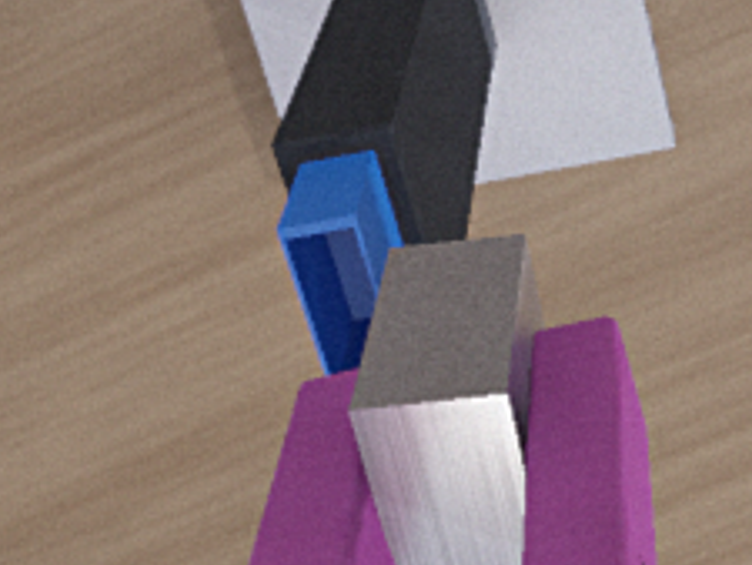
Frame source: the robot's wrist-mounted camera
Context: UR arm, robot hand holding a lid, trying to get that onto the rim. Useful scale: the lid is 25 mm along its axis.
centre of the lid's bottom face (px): (482, 347)
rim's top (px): (344, 311)
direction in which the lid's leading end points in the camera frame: [0.04, -0.42, 0.91]
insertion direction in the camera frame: [0.02, -0.36, 0.93]
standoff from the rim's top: 2.5 mm
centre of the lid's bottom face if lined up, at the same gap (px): (340, 324)
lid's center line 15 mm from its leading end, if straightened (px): (472, 437)
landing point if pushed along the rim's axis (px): (484, 333)

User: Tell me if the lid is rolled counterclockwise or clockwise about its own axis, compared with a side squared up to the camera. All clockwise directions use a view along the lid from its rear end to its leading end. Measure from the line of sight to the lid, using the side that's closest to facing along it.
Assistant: counterclockwise

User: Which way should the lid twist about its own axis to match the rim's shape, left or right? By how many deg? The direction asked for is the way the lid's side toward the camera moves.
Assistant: left, 3.3 degrees

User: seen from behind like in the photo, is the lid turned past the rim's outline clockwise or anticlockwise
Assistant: clockwise

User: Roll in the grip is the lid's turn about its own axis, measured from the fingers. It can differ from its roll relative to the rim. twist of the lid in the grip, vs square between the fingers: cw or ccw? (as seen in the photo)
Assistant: cw

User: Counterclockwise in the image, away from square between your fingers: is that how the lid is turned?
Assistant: No

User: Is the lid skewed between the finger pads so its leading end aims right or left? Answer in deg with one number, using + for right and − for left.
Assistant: 3.8

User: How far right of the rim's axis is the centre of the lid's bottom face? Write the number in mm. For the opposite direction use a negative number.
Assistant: 16.0

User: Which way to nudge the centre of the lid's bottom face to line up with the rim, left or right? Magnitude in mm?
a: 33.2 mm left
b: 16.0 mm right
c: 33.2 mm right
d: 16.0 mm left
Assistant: d

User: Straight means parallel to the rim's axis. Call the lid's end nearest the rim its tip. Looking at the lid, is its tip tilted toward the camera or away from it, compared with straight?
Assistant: toward

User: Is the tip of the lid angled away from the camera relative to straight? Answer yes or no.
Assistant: no
